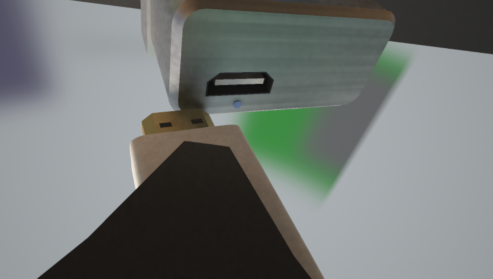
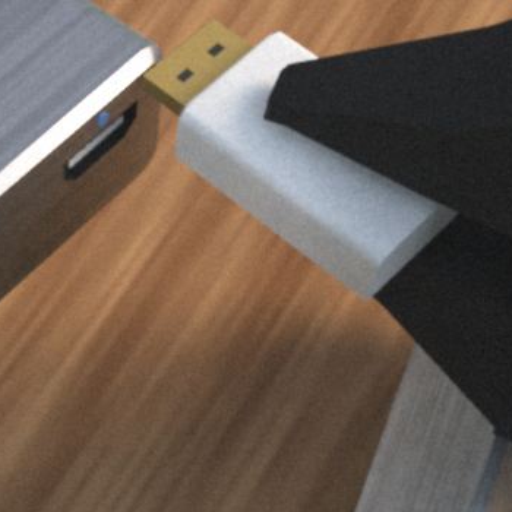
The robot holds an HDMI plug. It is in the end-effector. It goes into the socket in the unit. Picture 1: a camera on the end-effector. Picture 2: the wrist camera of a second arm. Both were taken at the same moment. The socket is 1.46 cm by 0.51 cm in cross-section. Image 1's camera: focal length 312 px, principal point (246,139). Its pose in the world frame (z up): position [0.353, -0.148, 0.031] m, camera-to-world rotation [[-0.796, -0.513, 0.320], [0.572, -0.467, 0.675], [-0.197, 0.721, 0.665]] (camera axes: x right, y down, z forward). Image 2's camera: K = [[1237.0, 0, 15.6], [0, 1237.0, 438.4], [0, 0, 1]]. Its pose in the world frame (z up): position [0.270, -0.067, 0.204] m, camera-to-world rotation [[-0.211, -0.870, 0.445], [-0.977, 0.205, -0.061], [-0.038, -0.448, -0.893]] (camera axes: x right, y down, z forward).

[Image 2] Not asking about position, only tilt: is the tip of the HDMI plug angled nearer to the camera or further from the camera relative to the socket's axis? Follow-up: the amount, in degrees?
1 degree further
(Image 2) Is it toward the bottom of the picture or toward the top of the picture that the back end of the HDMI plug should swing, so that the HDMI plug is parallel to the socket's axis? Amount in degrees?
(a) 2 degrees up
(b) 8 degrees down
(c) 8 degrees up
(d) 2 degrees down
a
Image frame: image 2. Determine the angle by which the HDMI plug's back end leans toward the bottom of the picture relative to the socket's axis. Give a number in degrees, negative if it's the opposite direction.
+2
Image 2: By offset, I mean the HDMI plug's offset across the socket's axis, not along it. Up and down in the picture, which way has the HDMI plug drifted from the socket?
Up
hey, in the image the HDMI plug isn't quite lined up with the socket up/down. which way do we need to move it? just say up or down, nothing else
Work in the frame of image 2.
down
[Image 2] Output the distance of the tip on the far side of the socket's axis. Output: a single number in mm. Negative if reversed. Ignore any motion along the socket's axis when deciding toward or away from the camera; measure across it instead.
+2.1
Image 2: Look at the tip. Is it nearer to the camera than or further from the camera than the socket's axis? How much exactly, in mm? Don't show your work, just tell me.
2.1 mm further
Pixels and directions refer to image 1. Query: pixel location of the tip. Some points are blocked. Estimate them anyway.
(176,118)
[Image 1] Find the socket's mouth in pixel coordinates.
(241,83)
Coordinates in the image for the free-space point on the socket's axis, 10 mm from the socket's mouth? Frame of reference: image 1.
(258,113)
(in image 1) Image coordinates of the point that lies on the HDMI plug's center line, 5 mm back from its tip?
(182,134)
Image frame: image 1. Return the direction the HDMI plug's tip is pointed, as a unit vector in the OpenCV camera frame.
[-0.38, -0.67, 0.64]
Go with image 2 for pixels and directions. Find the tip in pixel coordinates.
(175,57)
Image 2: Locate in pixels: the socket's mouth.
(100,144)
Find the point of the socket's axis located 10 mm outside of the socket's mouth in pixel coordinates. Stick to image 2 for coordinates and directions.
(154,182)
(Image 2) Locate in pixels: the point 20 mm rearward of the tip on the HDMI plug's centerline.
(287,138)
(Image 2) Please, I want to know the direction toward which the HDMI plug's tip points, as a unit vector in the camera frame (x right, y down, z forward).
[-0.70, -0.64, 0.33]
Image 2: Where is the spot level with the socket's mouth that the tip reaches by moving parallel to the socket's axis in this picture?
(168,52)
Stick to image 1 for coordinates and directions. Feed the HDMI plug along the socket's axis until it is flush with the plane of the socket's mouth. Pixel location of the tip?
(174,114)
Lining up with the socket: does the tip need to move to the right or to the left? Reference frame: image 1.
Right
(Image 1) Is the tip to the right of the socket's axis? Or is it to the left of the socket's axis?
Left
